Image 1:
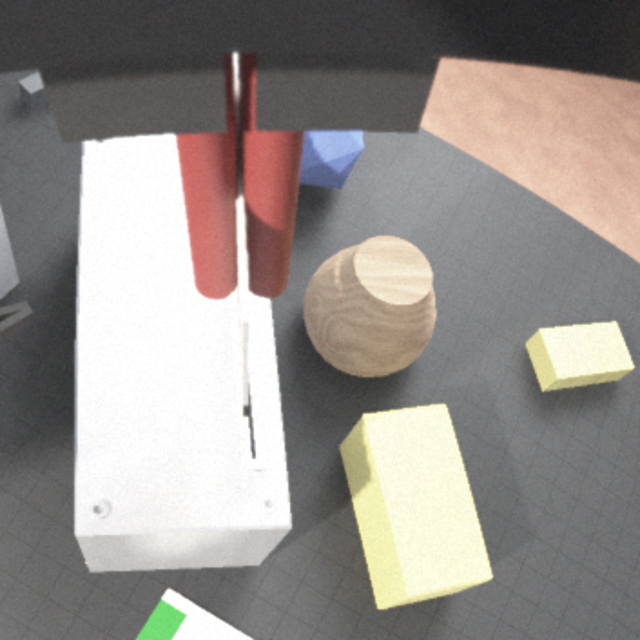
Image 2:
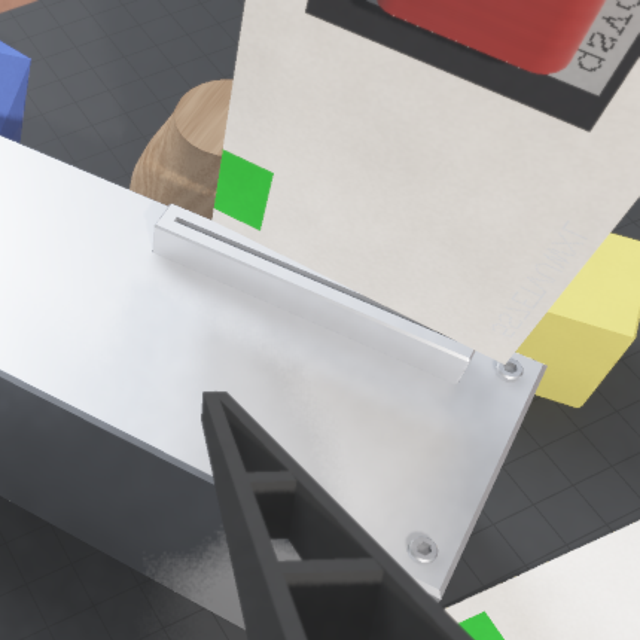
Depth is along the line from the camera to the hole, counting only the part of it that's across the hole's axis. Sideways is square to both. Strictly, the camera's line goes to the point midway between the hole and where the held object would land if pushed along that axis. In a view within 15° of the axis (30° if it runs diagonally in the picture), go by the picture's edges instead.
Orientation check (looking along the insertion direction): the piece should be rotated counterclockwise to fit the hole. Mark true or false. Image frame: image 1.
True
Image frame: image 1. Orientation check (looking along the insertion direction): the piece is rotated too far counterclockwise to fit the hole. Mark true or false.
False
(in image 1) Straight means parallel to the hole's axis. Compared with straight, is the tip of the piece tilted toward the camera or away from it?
The tip is tilted 5° away from the camera.
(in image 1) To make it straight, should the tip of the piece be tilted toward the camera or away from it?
The tip should be tilted 5° toward the camera.
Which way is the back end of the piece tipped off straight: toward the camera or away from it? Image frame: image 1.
The back end is tipped toward the camera.
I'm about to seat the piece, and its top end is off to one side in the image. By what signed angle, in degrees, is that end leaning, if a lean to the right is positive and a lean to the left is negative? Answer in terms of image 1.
-6°
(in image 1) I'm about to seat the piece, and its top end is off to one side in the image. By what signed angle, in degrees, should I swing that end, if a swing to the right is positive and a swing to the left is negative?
6°
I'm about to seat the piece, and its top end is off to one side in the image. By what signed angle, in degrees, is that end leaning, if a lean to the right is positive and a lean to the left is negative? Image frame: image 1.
-6°
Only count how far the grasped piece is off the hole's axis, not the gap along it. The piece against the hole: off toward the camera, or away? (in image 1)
toward the camera
